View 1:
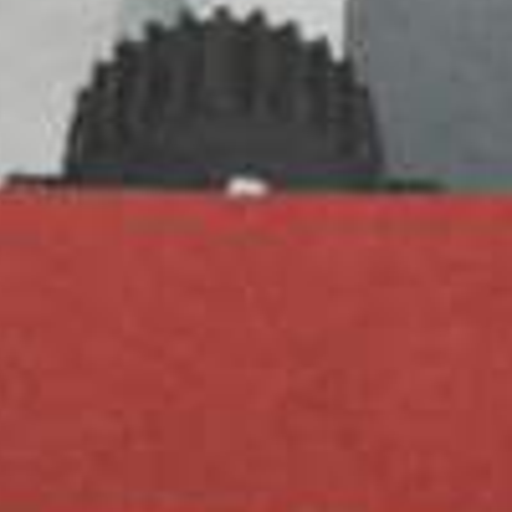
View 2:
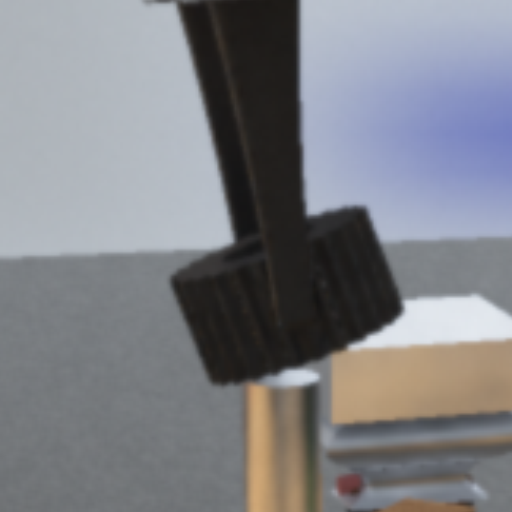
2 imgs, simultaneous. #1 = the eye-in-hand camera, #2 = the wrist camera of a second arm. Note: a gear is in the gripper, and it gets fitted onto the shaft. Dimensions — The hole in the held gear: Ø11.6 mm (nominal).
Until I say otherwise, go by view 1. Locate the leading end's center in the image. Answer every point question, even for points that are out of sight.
x=224, y=141

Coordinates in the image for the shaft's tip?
x=181, y=160

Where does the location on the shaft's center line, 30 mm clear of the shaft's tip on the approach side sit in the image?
x=208, y=292

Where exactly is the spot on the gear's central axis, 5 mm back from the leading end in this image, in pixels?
x=223, y=178

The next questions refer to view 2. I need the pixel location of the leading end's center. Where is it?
x=308, y=344

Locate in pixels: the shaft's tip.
x=280, y=377

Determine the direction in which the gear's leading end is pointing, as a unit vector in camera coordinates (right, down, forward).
[0.32, 0.91, 0.26]

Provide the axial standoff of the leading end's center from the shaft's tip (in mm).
4.5

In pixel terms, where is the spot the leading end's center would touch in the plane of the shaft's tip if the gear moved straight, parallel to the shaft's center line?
x=308, y=382

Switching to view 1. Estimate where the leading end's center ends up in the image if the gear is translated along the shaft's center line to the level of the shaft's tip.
x=219, y=126

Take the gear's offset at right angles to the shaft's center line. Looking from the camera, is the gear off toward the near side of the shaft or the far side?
Near side

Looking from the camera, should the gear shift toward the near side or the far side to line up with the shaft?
Far side

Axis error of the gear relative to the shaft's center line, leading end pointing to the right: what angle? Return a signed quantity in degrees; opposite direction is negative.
9.4

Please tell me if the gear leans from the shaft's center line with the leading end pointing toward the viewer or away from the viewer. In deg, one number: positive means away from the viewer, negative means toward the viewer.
-17.6

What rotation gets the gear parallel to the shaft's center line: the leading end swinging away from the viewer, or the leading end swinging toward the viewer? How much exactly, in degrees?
17.6° away

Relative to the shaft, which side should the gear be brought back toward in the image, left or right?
Left

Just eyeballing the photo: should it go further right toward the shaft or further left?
It should go further left.

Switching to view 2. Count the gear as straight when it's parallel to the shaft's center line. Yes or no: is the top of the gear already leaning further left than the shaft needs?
yes
